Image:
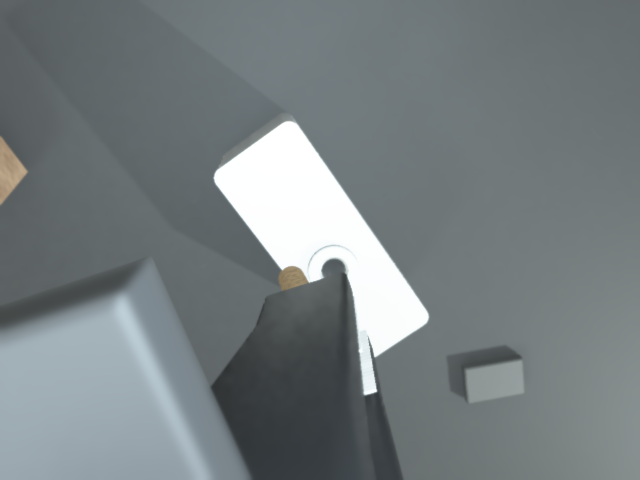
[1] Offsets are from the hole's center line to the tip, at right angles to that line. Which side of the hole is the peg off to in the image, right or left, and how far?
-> Left, 14.5 mm
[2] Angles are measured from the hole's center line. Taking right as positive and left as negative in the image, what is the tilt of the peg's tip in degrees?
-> -5°
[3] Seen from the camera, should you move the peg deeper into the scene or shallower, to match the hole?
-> Deeper
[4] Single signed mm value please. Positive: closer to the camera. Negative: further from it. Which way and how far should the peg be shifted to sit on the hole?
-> -6.8
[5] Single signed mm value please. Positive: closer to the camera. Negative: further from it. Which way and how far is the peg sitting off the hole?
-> 6.8
